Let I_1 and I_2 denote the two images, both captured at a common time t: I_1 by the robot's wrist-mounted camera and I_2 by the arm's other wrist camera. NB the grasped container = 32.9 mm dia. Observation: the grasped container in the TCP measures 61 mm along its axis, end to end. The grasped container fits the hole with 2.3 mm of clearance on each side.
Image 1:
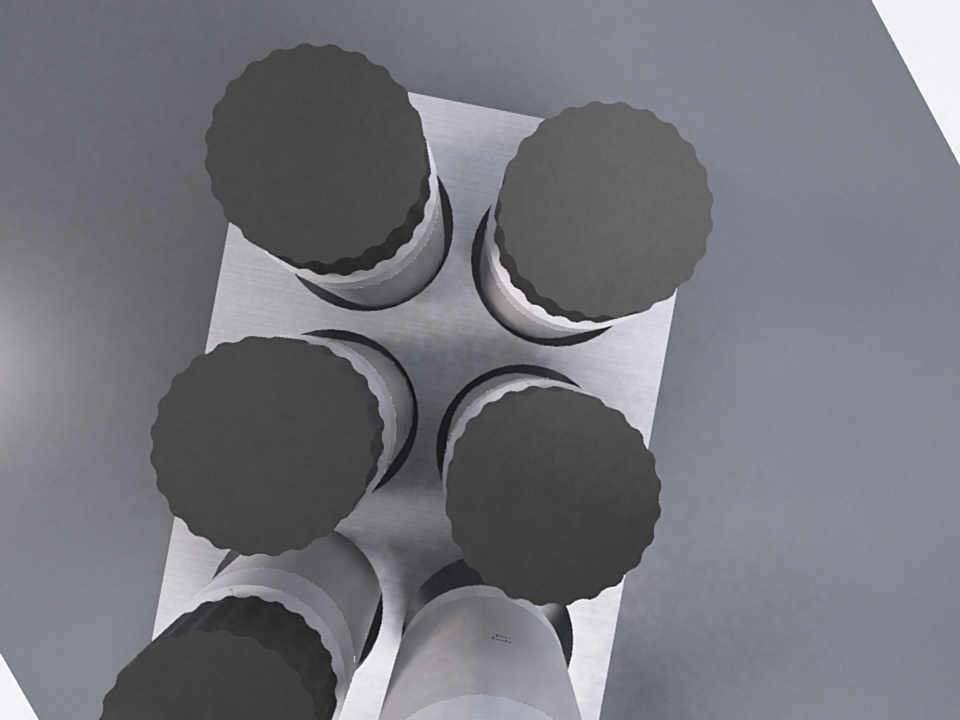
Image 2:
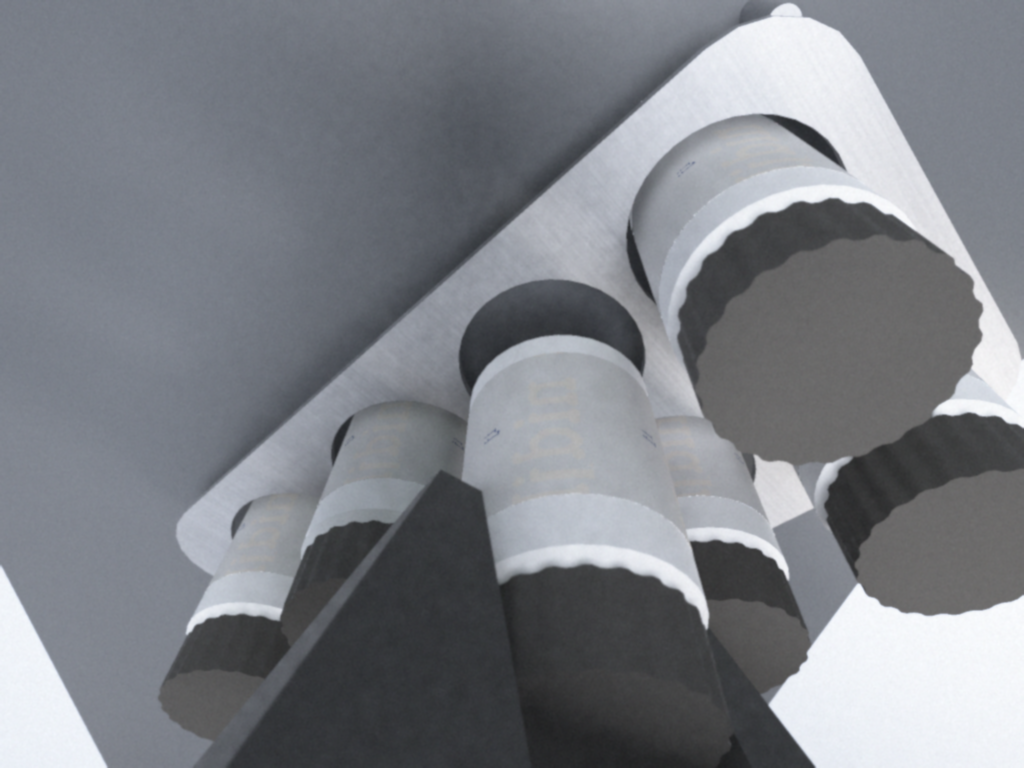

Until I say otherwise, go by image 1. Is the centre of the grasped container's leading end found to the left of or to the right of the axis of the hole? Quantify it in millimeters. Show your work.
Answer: Leading end at (480, 664), hole at (487, 640)
Gap along the axis ≈ 11.0 mm
Pushed straight in, it lands at (478, 637)
Its miss has a component of 9.0 px left
Scale that way ≈ 4.61 px/mm
Offset = 9.0 / 4.61 = 2.0 mm
So: Left, 2.0 mm

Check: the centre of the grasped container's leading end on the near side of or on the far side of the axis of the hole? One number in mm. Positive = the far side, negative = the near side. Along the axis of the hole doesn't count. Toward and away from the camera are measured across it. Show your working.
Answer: Image 1: leading end at (480, 664), hole at (487, 640)
Image 2: leading end at (558, 404), hole at (551, 364)
Let g be the gap along the axis, d the offset away from image 1's camera, and s the offset to the right in image 1
s ≈ -1.9 mm
In image 1 it looks 4.0 mm out along the axis: 0.44 g + 0.9 d + 0.01 s = 4.0
In image 2 it looks 7.5 mm out along the axis: 0.54 g - 0.68 d - 0.49 s = 7.5
Solving: g = 11.0 mm, d = -0.9 mm
So: -0.9
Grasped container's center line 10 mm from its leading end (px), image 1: (480, 693)
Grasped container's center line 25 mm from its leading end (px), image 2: (566, 502)
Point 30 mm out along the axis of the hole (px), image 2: (554, 465)
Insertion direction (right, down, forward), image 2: [0.04, -0.57, 0.82]
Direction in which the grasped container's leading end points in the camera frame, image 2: [0.02, -0.59, 0.81]
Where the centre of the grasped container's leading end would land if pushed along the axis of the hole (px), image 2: (556, 372)
